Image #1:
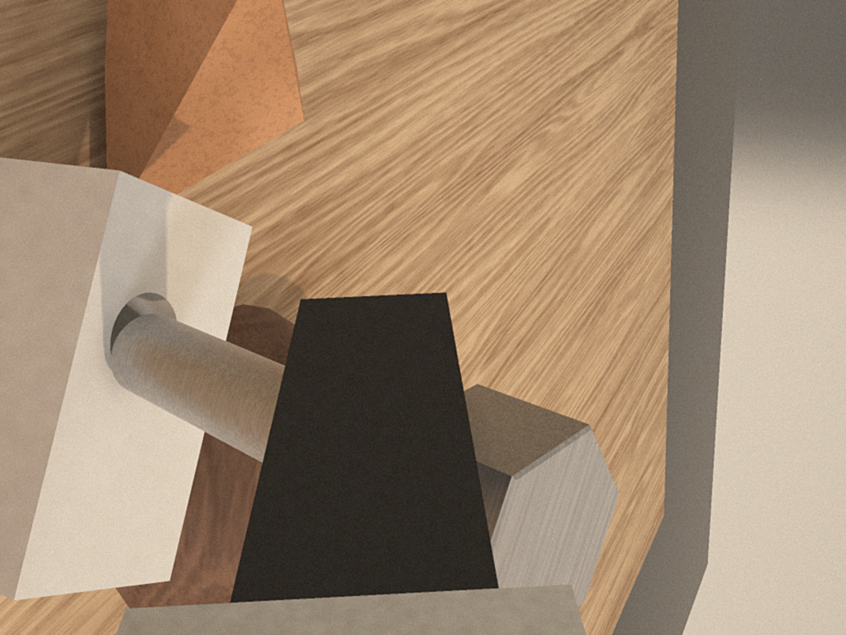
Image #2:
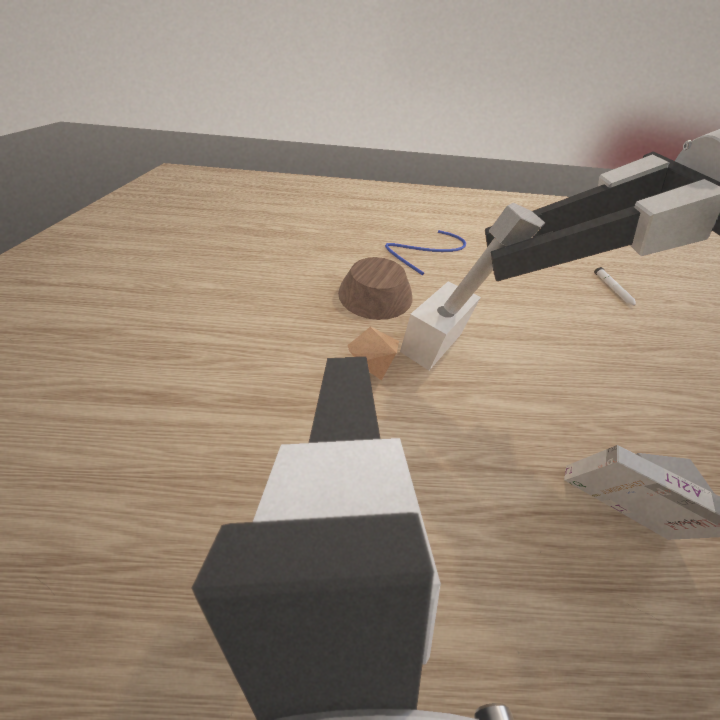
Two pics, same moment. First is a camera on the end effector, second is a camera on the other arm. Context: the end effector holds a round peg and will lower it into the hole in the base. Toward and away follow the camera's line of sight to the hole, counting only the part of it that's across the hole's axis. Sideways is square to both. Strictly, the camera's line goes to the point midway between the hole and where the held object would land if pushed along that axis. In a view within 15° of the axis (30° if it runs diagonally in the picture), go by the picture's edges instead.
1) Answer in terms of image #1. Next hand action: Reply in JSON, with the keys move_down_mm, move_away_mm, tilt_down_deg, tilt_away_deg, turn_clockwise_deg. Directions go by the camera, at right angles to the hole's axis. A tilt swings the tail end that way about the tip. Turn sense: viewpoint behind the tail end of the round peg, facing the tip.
{"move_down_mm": -3.0, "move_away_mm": 2.6, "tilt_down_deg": -7, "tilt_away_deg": 12, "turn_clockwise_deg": 0}
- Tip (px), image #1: [148, 353]
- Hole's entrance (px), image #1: [145, 337]
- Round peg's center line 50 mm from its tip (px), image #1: [312, 431]
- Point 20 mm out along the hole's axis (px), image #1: [221, 354]
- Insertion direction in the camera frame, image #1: [-0.88, -0.15, 0.46]
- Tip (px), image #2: [450, 308]
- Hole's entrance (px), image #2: [445, 311]
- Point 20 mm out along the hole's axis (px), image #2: [452, 296]
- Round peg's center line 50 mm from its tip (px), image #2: [482, 268]
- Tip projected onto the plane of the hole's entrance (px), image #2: [449, 311]
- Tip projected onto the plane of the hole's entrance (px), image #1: [132, 350]
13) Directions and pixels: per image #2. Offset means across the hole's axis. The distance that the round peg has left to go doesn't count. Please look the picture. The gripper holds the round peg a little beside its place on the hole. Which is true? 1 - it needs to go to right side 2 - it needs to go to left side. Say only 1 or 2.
2
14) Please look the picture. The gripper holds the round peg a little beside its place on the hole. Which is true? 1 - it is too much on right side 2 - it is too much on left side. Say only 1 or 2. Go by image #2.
1
